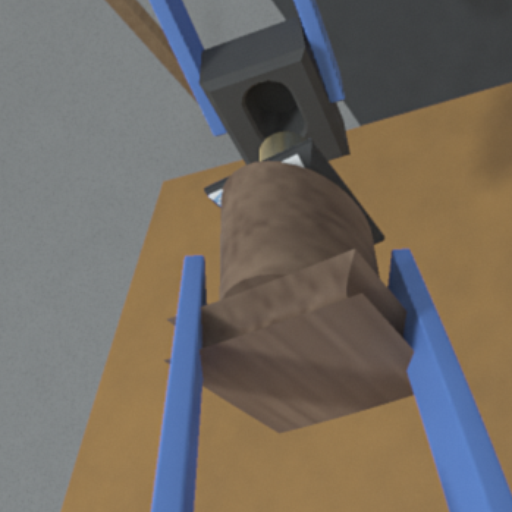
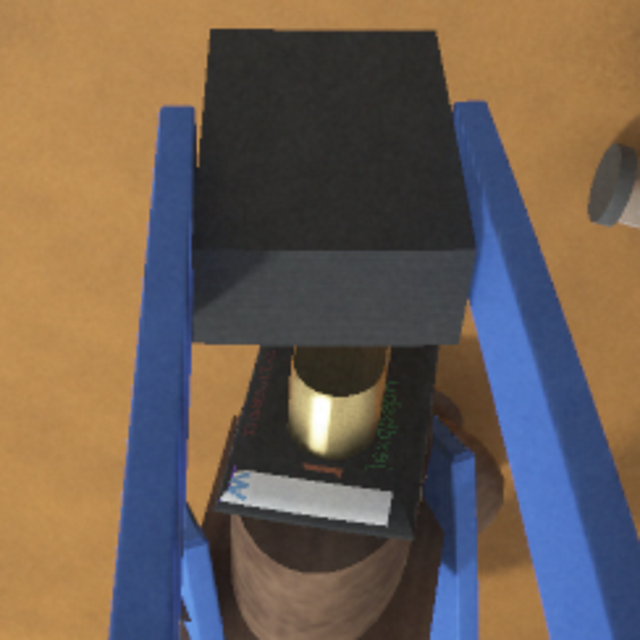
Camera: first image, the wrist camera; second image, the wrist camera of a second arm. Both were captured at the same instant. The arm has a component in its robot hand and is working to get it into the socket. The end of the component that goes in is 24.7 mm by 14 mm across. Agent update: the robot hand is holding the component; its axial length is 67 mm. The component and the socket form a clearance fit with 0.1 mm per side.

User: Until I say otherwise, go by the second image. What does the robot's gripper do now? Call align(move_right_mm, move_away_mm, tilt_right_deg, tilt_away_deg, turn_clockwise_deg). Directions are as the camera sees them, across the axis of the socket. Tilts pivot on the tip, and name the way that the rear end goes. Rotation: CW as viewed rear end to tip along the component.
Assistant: align(-3.5, -2.4, 0, 0, 10)

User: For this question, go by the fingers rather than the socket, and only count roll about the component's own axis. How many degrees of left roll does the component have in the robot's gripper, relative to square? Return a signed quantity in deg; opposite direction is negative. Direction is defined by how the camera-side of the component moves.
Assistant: 32

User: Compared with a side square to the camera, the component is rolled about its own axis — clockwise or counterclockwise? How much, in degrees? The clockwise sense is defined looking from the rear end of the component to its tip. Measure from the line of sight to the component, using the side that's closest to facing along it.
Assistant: Counterclockwise, 4°
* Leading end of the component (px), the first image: [294, 160]
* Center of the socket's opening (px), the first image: [275, 114]
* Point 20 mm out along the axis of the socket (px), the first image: [279, 161]
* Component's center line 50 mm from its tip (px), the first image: [308, 312]
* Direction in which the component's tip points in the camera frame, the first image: [0.02, -0.66, 0.75]
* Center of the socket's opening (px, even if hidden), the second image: [326, 256]
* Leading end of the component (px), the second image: [344, 336]
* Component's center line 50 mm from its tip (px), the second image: [325, 512]
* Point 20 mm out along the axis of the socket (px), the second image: [319, 349]
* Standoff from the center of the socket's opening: 19.3 mm
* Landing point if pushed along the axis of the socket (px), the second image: [352, 246]
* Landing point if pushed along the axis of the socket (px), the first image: [289, 116]
